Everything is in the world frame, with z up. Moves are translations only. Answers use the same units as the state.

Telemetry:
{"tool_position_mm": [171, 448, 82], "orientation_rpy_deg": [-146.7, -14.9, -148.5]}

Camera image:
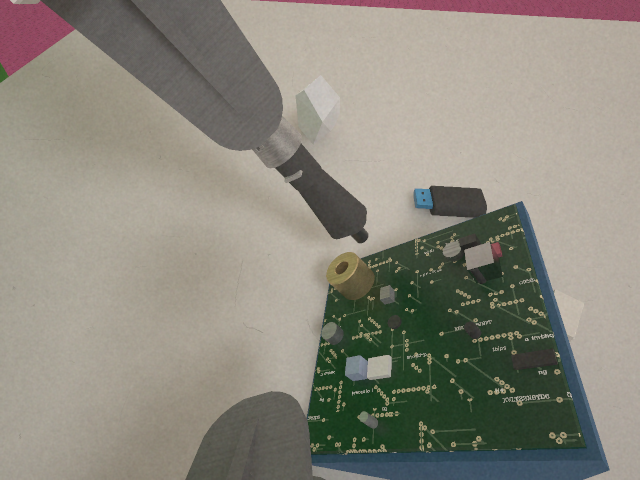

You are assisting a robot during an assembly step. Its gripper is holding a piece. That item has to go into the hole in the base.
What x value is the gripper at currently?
171
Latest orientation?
[-146.7, -14.9, -148.5]
